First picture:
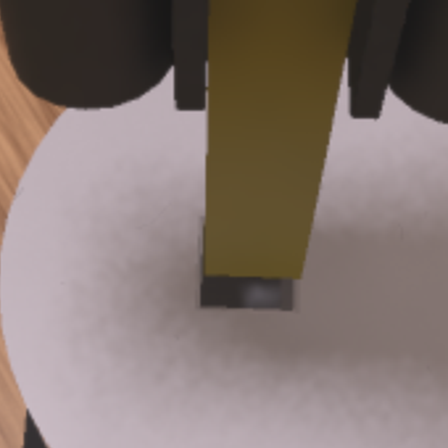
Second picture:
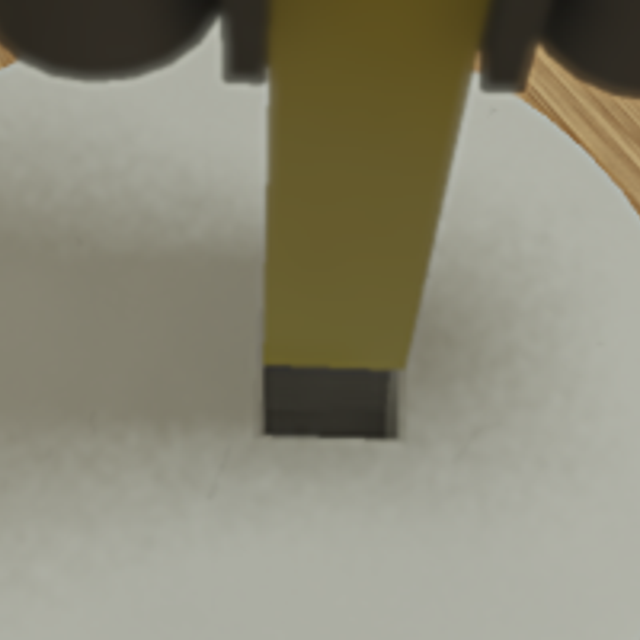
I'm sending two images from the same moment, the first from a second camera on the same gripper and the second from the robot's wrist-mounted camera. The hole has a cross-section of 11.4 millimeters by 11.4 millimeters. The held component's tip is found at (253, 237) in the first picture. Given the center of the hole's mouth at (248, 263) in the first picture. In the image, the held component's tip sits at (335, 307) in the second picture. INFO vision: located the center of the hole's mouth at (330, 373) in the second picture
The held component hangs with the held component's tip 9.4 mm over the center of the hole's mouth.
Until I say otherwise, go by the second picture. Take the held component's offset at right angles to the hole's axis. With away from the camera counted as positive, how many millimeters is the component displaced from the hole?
1 mm
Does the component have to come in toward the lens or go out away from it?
in
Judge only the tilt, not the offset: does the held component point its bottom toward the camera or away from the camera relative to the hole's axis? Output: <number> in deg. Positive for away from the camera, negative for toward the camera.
4
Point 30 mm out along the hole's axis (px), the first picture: (267, 140)
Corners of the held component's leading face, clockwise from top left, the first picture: (212, 199), (294, 202), (295, 276), (209, 272)
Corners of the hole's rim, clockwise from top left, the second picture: (265, 313), (398, 317), (399, 437), (259, 432)
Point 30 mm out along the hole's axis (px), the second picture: (346, 153)
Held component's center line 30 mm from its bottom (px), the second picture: (361, 76)
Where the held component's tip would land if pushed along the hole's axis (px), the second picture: (331, 366)
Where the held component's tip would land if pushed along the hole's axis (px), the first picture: (247, 269)
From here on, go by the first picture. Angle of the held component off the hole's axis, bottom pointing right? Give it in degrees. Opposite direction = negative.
1
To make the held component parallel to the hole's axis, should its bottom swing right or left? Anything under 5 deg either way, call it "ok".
ok
